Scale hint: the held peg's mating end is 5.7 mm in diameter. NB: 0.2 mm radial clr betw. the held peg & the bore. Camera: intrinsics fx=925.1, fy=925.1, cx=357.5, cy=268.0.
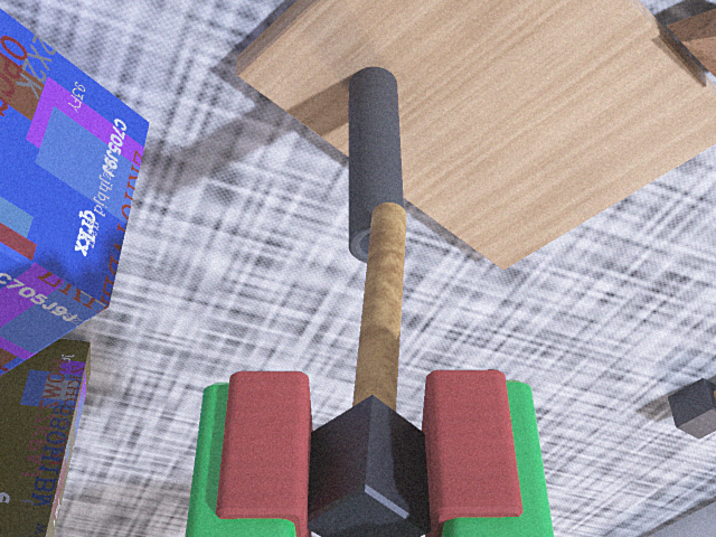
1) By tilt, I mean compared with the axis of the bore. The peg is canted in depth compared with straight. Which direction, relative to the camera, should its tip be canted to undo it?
Toward the camera

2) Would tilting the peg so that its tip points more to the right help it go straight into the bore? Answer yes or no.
no

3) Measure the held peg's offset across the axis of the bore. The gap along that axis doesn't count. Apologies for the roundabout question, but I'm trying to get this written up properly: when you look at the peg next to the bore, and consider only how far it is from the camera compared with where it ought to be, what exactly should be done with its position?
Move it farther from the camera

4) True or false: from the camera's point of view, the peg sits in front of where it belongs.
True

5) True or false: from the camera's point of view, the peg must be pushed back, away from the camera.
True

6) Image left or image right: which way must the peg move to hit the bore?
Image left

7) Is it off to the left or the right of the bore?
right

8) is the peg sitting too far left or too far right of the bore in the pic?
too far right
